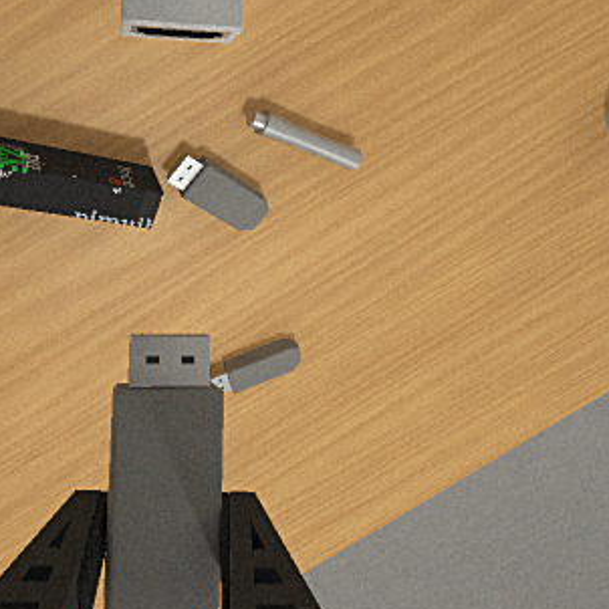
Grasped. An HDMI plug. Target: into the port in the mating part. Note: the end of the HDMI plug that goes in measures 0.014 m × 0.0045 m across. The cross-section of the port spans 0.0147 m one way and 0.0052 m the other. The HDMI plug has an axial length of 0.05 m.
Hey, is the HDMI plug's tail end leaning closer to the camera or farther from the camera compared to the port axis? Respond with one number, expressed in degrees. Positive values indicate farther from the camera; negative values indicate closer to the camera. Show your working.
Tip at [169, 334]
30 mm back along its center line: [163, 511]
If it were straight, that would be at [166, 499]
The difference has a component of 14.5 px closer to the camera
At about 2.88 px/mm, that's 14.5 / 2.88 = 5.0 mm
Its tail end leans asin(5.0 / 30) = 10° that way, so its tip points farther from the camera
So: -10
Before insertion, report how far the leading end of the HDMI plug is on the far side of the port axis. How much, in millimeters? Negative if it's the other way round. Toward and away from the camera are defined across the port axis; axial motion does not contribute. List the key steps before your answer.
Tip at [169, 334], port at [179, 33]
Gap along the axis ≈ 52.7 mm
Pushed straight in, it lands at [175, 37]
Its miss has a component of 4.7 px farther from the camera
Scale that way ≈ 1.34 px/mm
Offset = 4.7 / 1.34 = 3.5 mm
So: 3.5
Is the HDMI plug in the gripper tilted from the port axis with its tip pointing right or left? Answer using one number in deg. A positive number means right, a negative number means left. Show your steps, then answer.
Tip at [169, 334]
30 mm back along its center line: [163, 511]
If it were straight, that would be at [166, 499]
The difference has a component of 1.8 px left
At about 5.7 px/mm, that's 1.8 / 5.7 = 0.3 mm
Its tail end leans asin(0.3 / 30) = 1° that way, so its tip points right
So: 1
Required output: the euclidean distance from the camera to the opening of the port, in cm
11.2 cm
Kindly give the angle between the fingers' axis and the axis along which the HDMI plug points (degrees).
66
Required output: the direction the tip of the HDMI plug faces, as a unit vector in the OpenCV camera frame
[0.02, -0.99, 0.14]
